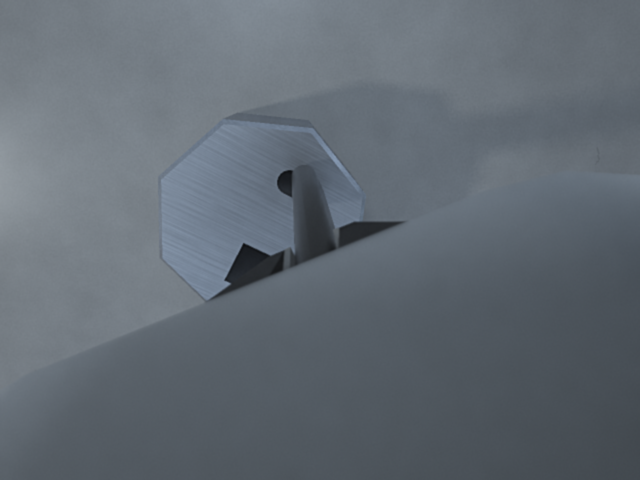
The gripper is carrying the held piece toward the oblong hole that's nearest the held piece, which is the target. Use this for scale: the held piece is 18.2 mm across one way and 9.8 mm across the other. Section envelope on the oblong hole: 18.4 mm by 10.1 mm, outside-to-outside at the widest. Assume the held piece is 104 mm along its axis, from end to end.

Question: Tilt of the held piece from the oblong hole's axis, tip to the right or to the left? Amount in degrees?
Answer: Left, 1°

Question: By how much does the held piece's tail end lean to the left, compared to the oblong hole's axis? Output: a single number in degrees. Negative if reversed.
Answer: -1

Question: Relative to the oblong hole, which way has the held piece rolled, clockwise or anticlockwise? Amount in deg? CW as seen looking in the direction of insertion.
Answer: Clockwise, 38°

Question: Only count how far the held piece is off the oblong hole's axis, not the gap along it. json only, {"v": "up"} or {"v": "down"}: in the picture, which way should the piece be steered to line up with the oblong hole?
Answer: {"v": "down"}

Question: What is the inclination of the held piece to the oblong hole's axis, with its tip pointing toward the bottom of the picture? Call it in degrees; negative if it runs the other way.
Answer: -2

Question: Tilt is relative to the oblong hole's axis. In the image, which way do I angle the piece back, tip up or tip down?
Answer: Tip down
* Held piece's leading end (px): (308, 186)
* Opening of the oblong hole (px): (298, 187)
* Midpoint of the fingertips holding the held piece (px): (323, 263)
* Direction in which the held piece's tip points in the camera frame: [-0.07, -0.37, 0.93]

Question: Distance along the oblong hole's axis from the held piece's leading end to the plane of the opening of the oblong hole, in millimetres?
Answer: Unclear when looking along the axis: probably 0 to 18 mm. A look from the side would settle it.
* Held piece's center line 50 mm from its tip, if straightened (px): (314, 224)
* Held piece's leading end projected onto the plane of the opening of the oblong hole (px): (308, 185)
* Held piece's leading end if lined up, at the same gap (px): (299, 189)
